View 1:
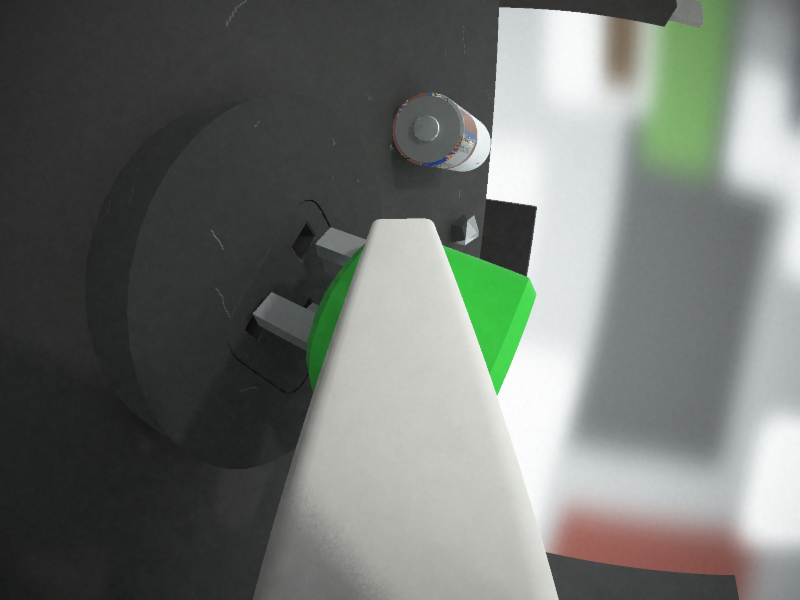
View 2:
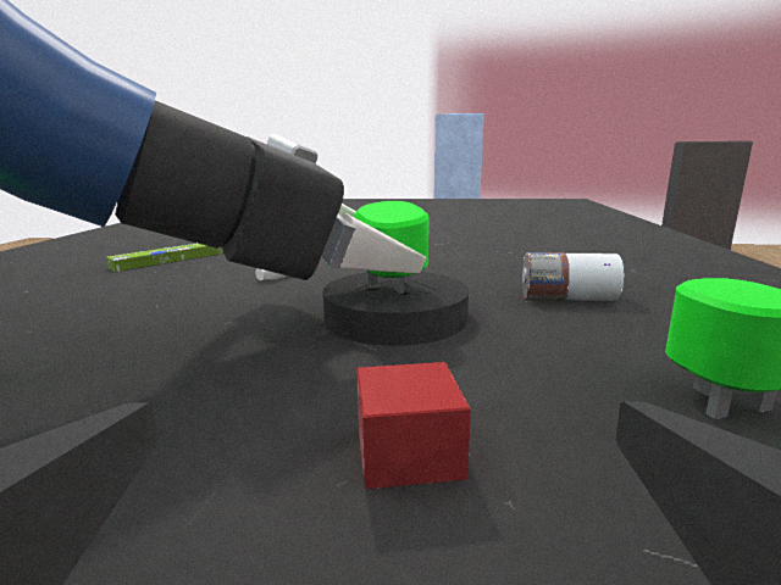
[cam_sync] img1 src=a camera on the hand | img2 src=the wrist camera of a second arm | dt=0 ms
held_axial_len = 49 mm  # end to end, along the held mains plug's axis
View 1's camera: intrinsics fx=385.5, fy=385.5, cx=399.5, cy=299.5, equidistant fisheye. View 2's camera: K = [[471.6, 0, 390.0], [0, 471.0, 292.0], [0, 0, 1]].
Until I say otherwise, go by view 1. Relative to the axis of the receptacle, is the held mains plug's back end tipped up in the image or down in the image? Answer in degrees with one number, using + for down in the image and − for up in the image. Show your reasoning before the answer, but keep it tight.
Tip at (303, 298)
30 mm back along its center line: (415, 349)
If it were straight, that would be at (420, 326)
The difference has a component of 23.8 px down in the image
At about 4.77 px/mm, that's 23.8 / 4.77 = 5.0 mm
Its back end leans asin(5.0 / 30) = 10° that way, so its tip points up in the image
Answer: 10

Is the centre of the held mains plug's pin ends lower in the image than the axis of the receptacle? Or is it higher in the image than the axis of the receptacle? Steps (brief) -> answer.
Tip at (303, 298), receptacle at (300, 300)
Gap along the axis ≈ 2.0 mm
Pushed straight in, it lands at (296, 297)
Its miss has a component of 2.8 px up in the image
Scale that way ≈ 4.11 px/mm
Offset = 2.8 / 4.11 = 0.7 mm
Answer: higher

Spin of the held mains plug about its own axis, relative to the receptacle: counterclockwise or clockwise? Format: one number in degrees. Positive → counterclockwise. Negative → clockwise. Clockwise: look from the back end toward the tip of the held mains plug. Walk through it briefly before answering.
Across its tip, its midline runs from (267, 343) to (335, 260)
Matched to the receptacle, that would run from (270, 348) to (333, 253)
So it's rolled about 10° clockwise
Answer: -10

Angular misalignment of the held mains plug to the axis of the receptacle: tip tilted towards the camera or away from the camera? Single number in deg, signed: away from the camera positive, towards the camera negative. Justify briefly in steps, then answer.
If it were straight, the held mains plug would be seen about 55° from end-on
It's seen about 60° from end-on
Its back end leans 60 - 55 = 5° away from the camera, so its tip points towards the camera
Answer: -5
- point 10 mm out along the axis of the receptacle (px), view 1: (334, 309)
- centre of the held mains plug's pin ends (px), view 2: (393, 286)
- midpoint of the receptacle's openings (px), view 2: (395, 289)
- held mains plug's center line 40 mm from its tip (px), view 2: (391, 225)
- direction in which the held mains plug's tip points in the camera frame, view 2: [0.04, 0.89, 0.46]
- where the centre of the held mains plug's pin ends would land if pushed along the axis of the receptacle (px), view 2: (393, 289)

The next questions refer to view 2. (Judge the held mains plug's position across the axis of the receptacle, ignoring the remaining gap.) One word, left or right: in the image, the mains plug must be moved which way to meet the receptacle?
right

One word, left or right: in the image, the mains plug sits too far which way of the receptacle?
left
